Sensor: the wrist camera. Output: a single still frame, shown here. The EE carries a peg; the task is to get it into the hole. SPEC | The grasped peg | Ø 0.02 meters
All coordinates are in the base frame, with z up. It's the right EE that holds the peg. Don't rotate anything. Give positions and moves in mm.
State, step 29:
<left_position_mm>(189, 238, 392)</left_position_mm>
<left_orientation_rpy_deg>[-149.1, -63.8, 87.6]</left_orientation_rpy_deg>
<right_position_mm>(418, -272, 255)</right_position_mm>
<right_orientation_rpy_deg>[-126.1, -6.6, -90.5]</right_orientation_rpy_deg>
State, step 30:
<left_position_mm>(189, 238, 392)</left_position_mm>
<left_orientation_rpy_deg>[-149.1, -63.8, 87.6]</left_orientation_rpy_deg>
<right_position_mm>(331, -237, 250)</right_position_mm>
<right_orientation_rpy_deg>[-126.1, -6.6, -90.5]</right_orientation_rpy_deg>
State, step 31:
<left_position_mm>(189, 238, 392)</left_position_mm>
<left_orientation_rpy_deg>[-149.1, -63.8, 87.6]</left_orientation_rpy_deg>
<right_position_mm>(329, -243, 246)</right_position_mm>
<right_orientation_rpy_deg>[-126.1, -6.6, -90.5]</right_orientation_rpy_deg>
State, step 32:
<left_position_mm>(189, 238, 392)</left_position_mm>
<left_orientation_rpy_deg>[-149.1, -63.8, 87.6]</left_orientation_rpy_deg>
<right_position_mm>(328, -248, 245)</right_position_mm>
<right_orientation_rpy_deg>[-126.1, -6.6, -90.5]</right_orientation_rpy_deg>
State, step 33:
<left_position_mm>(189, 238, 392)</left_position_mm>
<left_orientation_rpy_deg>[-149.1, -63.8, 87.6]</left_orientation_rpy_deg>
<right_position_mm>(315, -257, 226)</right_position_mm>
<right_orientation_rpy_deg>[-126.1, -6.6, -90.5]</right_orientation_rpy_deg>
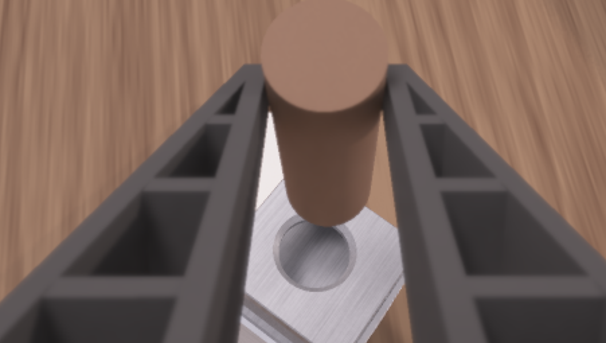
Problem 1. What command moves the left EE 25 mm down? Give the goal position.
(189, 238, 367)

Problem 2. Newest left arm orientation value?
[-149.1, -63.8, 87.6]
